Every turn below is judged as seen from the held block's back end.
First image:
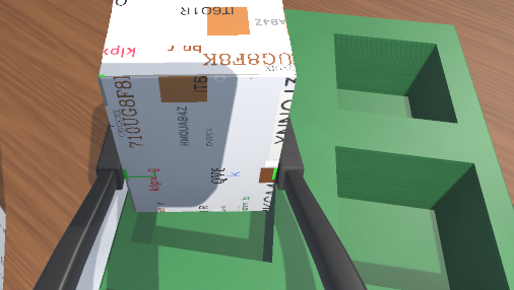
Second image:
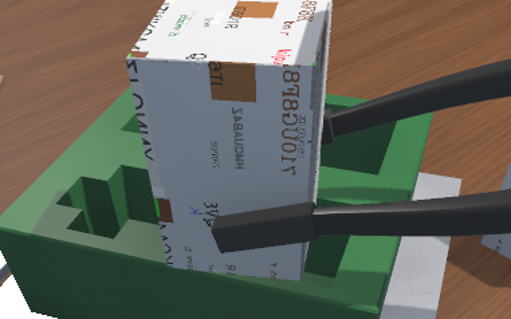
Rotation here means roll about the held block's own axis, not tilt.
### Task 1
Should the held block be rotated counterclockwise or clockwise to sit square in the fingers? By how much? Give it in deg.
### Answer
0 degrees
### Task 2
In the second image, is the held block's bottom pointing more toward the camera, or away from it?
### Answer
Away
